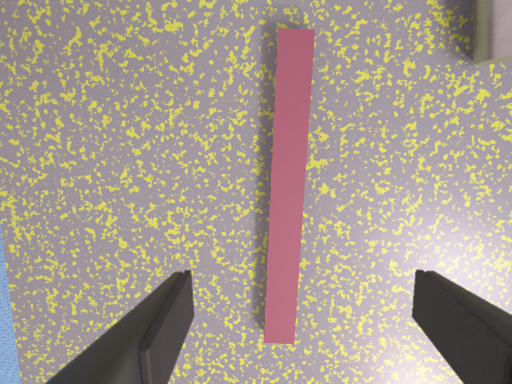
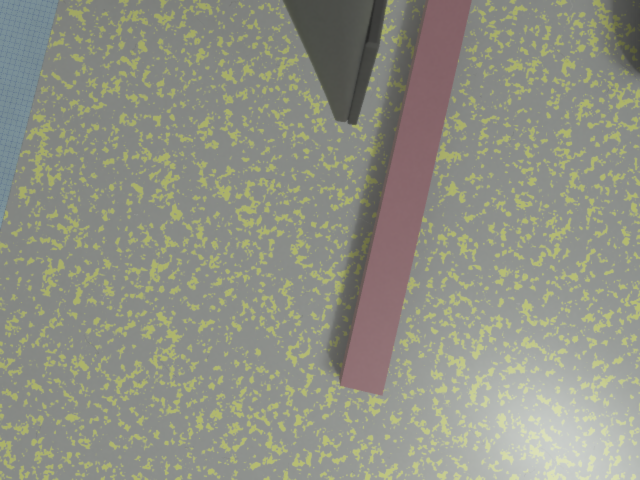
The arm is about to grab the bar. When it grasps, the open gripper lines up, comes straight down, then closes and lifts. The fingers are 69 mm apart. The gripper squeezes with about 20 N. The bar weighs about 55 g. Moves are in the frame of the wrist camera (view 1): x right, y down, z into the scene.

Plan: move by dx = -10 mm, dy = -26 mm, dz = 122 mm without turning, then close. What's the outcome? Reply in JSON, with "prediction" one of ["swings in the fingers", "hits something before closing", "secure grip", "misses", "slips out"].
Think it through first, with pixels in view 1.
Open fingertips: (214, 200) and (311, 199)
Their height above the table: 7 mm
Way in: clear.
The fingers overlap it by 5 mm from their tips.
Width at the pads: 22 mm
Once gripped, the pads press on it head-on.
Weight: about 55 g
Center of mass: (286, 200), 0 mm horizontally from the middle of where it's gripped
The pads can hold that.
Answer: {"prediction": "secure grip"}

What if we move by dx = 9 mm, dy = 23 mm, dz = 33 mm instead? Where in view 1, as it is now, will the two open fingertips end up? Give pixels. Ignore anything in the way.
(229, 322) and (394, 323)

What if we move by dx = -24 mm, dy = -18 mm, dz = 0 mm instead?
(118, 238) and (335, 236)

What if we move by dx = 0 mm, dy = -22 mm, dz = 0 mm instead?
(193, 225) and (413, 223)
